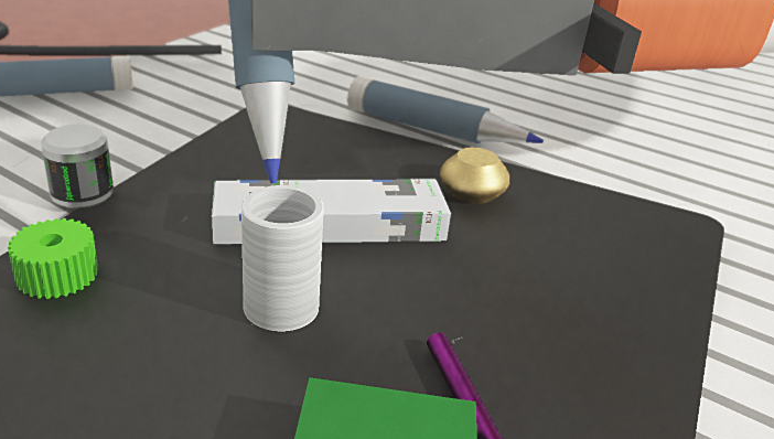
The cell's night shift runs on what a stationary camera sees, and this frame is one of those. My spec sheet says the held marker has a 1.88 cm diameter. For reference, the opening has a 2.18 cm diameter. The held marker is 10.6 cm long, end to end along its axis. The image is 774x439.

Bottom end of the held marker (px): (273,183)
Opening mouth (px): (282,205)
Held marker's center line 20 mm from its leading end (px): (268,120)
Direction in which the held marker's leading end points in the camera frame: [0.08, 1.00, 0.05]
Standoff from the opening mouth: 8.7 mm
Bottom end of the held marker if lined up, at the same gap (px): (282,181)
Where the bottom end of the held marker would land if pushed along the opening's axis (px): (273,206)
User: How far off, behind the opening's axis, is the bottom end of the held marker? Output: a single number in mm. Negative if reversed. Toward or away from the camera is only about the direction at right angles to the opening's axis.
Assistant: -0.9
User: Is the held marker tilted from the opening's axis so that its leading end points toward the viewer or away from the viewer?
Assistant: Toward
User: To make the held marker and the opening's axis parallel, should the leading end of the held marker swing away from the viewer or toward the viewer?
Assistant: Away
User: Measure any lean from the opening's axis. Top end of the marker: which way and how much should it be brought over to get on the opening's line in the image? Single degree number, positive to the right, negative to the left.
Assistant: 5°
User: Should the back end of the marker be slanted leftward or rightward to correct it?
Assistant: It should be slanted rightward.
